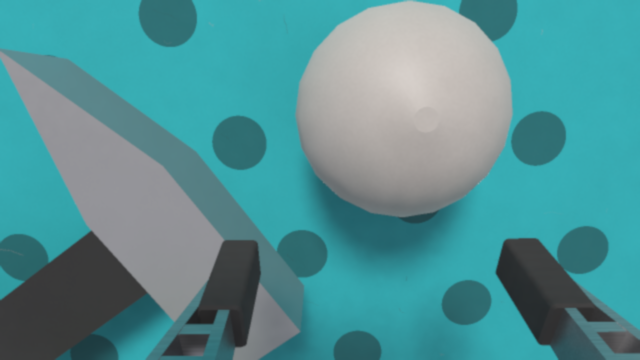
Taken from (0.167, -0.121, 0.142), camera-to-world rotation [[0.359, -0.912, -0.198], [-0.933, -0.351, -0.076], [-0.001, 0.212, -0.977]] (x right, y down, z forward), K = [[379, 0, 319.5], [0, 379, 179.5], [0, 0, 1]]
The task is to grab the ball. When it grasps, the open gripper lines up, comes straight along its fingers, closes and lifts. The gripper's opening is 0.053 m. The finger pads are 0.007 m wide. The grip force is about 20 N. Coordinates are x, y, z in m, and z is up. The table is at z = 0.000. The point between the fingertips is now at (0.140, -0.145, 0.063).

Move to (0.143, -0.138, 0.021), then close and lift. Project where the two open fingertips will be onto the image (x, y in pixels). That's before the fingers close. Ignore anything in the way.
(260, 189) and (423, 188)

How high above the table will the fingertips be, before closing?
0.021 m

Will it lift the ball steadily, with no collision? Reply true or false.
false
